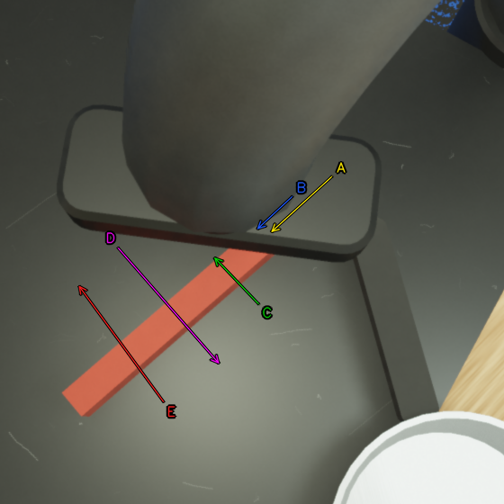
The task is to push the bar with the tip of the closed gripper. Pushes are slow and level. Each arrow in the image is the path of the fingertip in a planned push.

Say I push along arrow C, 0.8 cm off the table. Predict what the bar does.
It slides, and turns counterclockwise by about 20° (seen from above).
